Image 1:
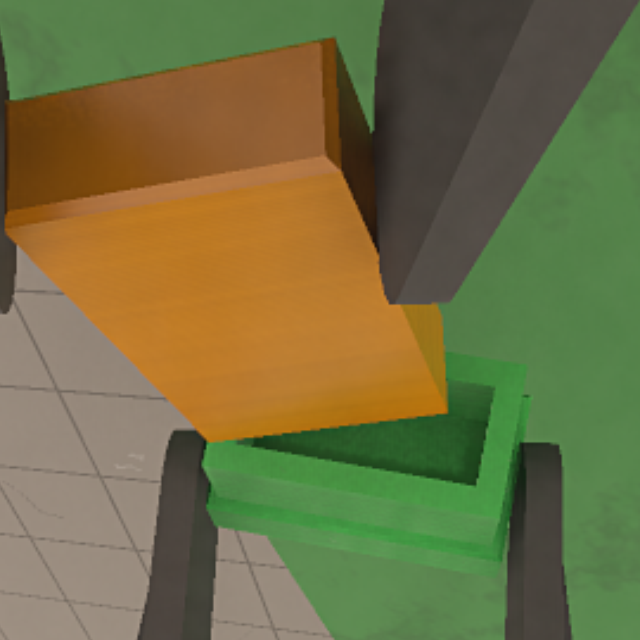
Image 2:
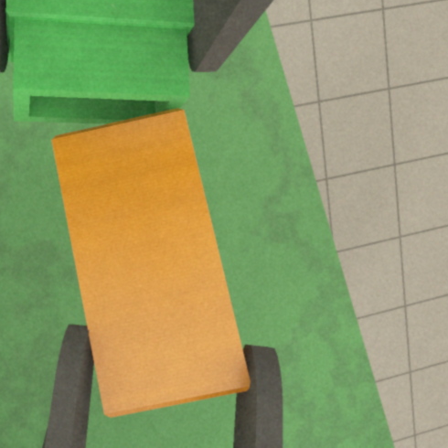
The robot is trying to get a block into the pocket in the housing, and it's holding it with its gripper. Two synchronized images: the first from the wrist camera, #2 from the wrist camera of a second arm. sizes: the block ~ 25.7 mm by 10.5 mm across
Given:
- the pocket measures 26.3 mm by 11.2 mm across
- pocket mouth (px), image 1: (364, 415)
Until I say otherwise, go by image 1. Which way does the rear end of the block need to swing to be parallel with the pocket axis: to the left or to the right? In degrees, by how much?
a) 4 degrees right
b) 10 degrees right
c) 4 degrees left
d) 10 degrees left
b
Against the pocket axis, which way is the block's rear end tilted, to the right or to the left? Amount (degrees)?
left, 10 degrees
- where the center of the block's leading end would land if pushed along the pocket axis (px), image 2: (117, 113)
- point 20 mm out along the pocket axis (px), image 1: (359, 350)
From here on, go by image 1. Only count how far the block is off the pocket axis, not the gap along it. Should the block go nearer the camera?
Yes
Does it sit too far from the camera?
Yes.
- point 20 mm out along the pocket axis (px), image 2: (98, 209)
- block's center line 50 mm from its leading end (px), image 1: (169, 143)
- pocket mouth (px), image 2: (97, 109)
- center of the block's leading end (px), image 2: (118, 128)
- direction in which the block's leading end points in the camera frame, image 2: [-0.20, -0.96, 0.19]
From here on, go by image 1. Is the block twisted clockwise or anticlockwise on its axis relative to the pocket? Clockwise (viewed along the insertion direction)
anticlockwise
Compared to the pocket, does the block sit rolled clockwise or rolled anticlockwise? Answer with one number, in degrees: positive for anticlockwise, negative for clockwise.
+14
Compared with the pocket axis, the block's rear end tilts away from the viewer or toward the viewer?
away
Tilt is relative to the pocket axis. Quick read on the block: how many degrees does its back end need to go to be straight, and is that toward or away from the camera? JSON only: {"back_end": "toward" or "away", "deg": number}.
{"back_end": "toward", "deg": 3}
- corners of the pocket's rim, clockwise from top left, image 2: (29, 95), (170, 101), (155, 120), (28, 116)
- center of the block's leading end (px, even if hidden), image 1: (326, 383)
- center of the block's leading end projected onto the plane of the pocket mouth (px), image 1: (327, 393)
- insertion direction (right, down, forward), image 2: [-0.02, -0.98, 0.22]
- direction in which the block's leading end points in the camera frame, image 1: [0.27, 0.21, 0.94]
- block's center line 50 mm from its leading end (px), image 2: (174, 387)
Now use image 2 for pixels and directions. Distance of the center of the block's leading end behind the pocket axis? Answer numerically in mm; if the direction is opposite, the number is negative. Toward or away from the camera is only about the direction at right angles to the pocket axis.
+2.4
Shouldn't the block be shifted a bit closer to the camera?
Yes
